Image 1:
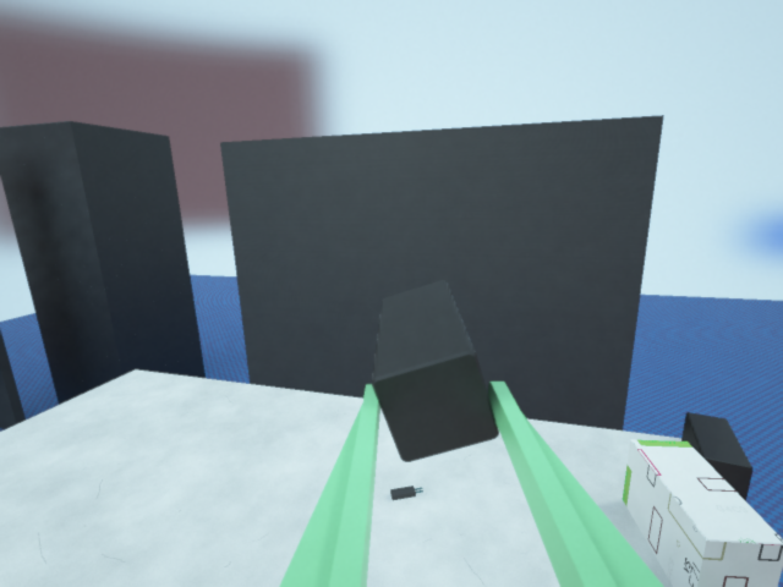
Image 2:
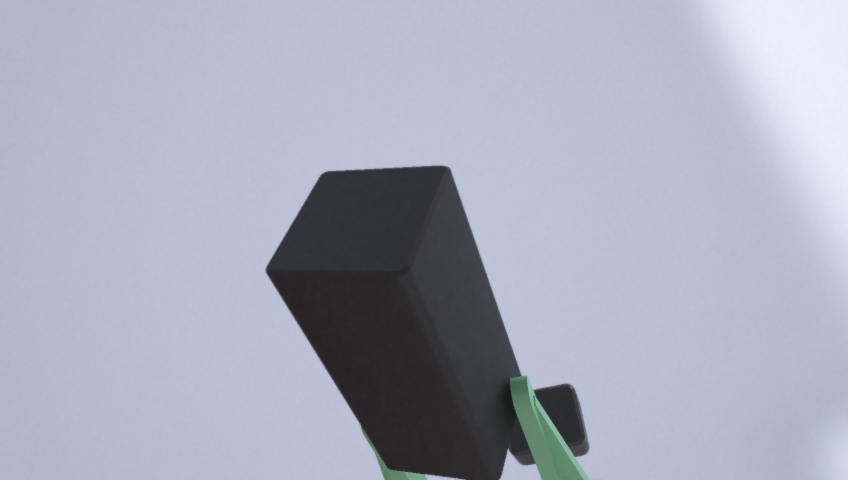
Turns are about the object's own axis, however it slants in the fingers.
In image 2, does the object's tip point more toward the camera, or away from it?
Toward
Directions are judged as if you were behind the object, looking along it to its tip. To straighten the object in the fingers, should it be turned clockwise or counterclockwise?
Clockwise
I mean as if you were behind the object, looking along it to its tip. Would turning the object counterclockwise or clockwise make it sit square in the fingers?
Clockwise
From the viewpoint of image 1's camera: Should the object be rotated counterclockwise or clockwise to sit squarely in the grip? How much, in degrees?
17° clockwise
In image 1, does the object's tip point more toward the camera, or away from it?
Away
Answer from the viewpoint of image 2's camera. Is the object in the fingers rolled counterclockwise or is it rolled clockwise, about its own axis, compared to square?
Clockwise
